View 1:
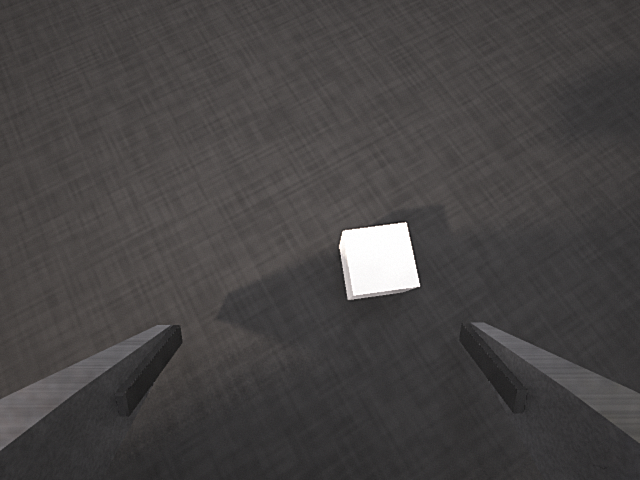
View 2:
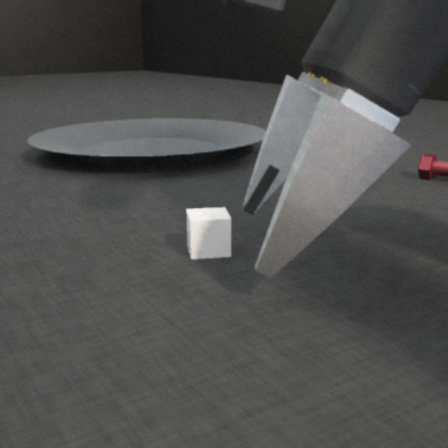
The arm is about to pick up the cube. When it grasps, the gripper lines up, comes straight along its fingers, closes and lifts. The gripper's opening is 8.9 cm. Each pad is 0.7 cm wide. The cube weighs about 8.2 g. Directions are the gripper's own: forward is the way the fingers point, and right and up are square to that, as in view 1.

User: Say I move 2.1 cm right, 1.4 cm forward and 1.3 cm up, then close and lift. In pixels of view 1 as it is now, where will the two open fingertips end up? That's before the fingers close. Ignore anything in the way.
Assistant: (253, 279) and (506, 277)

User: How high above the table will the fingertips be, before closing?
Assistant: 0.8 cm

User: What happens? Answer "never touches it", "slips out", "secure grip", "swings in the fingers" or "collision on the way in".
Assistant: secure grip

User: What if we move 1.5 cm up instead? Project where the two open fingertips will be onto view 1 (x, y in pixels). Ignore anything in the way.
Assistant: (176, 290) and (464, 288)
